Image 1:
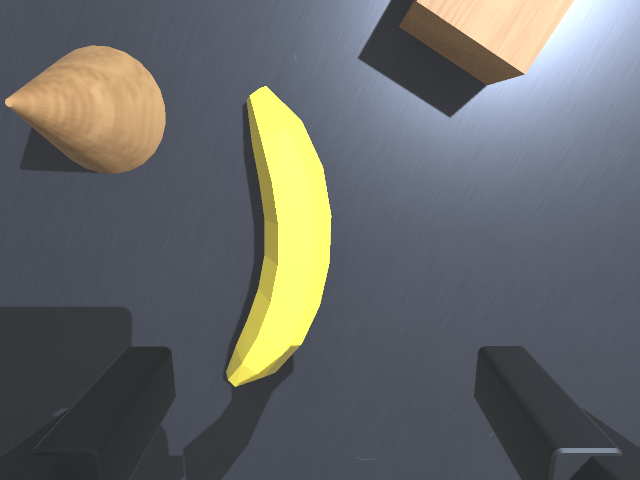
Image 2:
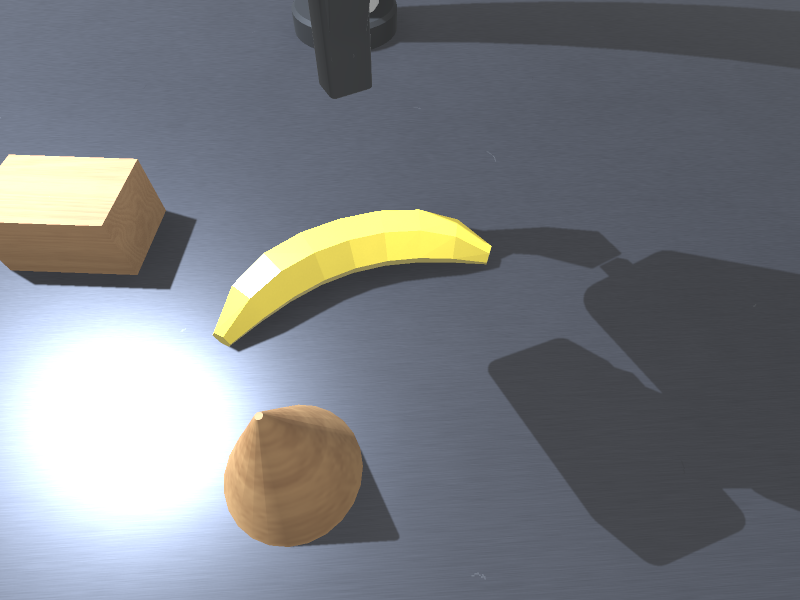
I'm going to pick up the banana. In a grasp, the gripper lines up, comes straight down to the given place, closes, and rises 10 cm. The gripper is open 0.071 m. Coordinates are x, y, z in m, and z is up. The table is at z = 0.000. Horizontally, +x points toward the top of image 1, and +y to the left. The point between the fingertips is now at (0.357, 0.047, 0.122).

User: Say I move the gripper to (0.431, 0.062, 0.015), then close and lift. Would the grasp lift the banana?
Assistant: No
